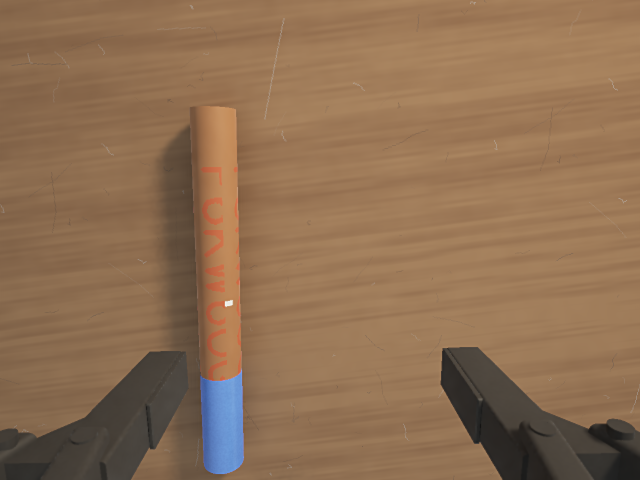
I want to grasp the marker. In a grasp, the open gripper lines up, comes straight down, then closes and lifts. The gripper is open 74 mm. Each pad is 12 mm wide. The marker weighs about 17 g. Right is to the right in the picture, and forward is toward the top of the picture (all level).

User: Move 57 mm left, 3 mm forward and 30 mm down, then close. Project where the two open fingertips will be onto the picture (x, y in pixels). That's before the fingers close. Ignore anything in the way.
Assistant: [50, 321] and [258, 319]

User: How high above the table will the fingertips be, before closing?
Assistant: 20 mm

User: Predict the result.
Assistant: The fingers miss it, and close on air.

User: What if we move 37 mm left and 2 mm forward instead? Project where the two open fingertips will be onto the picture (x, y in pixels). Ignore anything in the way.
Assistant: [59, 365] and [316, 362]

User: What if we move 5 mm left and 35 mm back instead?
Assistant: [176, 476] and [417, 471]
